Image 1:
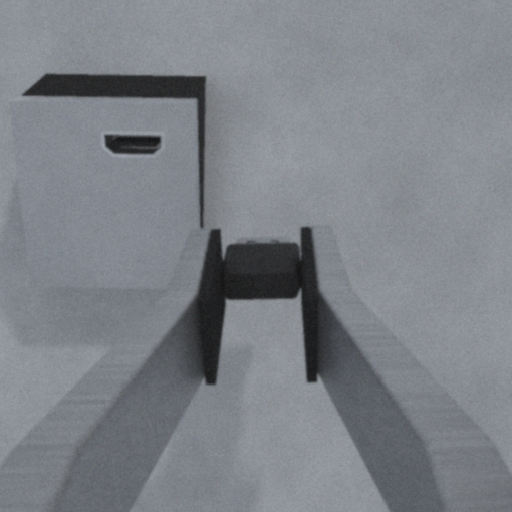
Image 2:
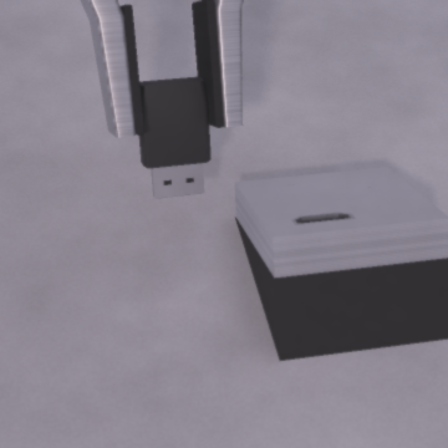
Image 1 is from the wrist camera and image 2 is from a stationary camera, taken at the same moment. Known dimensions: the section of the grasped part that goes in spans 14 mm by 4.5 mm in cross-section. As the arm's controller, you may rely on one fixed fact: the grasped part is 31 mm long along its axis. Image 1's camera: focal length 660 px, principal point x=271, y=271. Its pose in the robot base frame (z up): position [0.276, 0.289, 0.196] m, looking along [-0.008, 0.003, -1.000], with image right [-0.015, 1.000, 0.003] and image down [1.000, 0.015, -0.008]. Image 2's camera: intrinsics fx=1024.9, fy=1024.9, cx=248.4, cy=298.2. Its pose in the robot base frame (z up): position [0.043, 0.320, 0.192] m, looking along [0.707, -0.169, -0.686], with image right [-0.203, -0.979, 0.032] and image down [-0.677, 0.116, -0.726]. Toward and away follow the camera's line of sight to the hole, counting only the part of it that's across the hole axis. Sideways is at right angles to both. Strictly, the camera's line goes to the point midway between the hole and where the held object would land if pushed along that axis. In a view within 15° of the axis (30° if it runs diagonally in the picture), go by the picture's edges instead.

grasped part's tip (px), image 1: x=263, y=244
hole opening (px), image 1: x=133, y=144
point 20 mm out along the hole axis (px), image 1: x=116, y=158
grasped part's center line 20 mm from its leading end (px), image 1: x=262, y=269
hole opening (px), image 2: x=322, y=218
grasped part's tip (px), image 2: x=178, y=194
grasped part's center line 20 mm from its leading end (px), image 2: x=173, y=123
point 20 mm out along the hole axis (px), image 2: x=321, y=142
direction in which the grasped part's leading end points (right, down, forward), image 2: [0.04, 0.92, 0.40]
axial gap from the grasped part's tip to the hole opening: 2.4 mm
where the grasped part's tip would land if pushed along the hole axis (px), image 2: x=178, y=202
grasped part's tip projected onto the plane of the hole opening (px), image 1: x=263, y=242
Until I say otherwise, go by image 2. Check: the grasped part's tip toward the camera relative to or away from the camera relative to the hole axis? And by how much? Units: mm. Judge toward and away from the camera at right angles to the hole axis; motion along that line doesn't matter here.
away, 19.3 mm
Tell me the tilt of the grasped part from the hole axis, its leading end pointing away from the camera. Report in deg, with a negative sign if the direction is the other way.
1
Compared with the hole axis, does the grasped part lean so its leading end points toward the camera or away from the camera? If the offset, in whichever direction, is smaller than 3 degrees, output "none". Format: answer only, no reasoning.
none
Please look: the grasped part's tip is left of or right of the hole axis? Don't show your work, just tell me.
left
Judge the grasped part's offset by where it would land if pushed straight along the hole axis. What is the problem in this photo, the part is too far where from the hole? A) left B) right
A
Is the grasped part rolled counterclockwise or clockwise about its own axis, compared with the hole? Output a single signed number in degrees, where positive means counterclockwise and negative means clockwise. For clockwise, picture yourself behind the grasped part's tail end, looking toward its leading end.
2
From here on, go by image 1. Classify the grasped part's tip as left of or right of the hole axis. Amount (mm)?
right, 41.8 mm
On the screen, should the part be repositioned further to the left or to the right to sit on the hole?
It should be repositioned further to the left.
